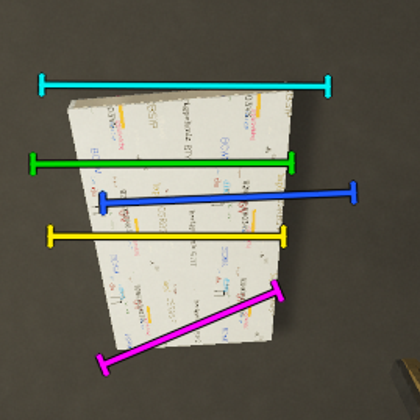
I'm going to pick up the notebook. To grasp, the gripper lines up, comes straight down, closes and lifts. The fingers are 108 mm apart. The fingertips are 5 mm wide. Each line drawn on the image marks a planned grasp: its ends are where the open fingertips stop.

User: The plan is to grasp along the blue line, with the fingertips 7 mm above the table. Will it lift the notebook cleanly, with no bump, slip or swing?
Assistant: No
